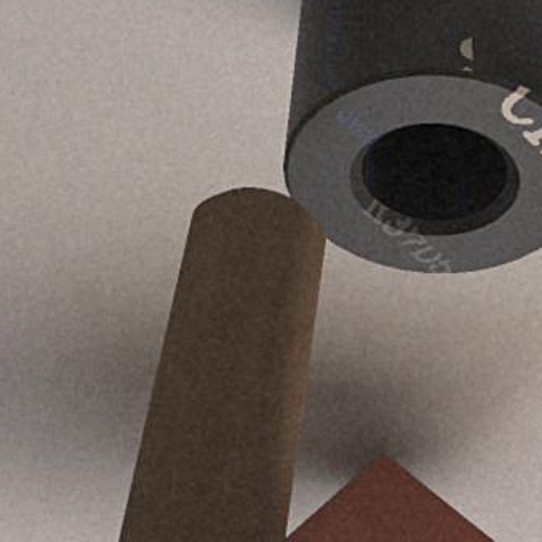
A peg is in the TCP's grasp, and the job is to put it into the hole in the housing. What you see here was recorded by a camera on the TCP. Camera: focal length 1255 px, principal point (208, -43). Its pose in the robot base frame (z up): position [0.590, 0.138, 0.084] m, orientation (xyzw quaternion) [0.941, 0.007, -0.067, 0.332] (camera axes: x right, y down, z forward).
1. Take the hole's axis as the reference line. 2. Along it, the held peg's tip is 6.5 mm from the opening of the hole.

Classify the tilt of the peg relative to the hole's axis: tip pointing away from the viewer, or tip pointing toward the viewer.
Toward
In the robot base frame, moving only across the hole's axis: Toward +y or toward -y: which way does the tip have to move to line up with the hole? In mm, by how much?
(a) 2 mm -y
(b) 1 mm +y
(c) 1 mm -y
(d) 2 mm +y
a
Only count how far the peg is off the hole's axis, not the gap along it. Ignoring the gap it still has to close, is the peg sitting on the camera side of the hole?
Yes
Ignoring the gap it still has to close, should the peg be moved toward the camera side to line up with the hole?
No
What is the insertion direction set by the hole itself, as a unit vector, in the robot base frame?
[0.00, 0.00, -1.00]
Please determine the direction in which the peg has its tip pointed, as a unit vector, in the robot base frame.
[0.06, 0.11, -0.99]
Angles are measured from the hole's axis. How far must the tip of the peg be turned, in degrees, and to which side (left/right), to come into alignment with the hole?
3.2 degrees, left
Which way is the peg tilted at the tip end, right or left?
Right
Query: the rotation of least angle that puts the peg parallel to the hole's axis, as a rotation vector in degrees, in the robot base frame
[-6, 3, 0]
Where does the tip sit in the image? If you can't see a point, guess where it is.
(260, 217)
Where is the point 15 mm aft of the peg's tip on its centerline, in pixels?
(223, 425)
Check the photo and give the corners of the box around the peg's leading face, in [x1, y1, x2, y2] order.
[210, 187, 311, 246]
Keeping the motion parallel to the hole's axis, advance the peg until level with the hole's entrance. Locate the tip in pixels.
(269, 148)
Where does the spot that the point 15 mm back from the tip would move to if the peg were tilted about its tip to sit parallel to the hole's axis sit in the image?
(236, 413)
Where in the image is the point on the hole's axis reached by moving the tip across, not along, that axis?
(434, 252)
